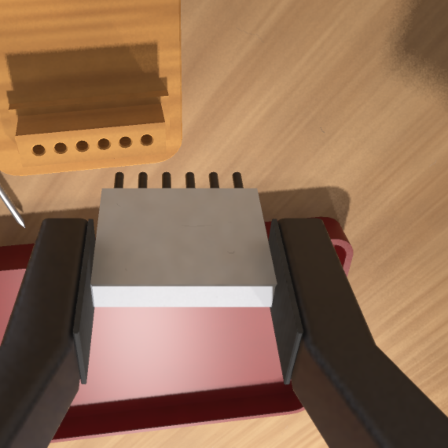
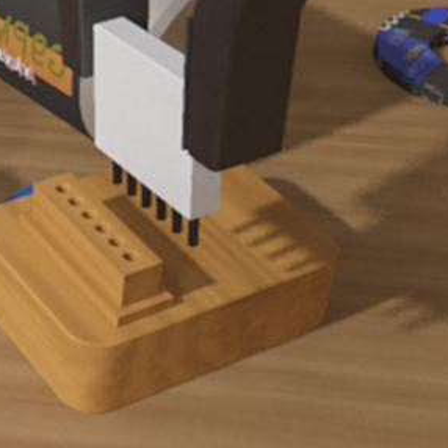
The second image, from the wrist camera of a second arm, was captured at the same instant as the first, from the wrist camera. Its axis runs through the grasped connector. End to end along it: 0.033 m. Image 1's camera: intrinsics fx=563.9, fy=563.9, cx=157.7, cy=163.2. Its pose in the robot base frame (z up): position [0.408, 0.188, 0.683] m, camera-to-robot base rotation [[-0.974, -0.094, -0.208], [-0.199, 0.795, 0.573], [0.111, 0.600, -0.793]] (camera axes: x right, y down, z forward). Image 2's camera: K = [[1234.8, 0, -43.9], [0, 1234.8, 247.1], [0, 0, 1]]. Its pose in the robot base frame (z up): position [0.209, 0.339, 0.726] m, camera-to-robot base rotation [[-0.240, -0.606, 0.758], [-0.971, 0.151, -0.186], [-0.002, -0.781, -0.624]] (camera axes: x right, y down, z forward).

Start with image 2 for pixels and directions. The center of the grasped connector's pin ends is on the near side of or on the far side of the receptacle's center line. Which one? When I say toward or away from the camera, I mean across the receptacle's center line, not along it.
Near side

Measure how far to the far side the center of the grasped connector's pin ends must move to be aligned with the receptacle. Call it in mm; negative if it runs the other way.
15
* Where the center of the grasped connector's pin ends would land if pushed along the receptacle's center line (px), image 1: (169, 138)
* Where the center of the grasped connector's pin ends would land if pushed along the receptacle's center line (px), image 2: (146, 271)

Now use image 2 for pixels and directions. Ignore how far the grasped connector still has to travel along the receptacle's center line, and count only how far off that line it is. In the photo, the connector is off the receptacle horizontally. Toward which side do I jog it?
The left side

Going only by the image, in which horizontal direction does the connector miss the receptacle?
Rightward
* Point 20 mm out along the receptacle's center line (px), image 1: (94, 200)
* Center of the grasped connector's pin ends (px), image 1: (178, 175)
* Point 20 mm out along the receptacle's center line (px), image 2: (102, 138)
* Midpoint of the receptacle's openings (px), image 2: (95, 220)
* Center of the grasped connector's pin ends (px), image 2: (153, 212)
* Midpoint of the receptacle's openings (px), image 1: (93, 145)
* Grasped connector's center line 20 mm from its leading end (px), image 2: (155, 116)
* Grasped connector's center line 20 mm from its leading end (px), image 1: (181, 243)
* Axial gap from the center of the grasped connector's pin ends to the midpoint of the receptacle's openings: 14 mm

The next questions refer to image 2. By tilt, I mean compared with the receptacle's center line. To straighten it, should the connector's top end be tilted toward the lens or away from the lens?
Toward the lens, 4 degrees.

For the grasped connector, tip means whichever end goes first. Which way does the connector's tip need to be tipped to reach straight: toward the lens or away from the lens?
Away from the lens, by 4°.
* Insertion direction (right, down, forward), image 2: [0.00, 0.78, 0.62]

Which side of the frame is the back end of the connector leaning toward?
Left

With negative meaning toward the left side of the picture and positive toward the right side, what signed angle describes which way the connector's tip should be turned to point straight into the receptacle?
-5°

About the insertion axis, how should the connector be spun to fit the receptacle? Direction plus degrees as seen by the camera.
CCW 2°

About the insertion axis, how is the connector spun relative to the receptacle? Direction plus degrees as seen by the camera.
CW 2°
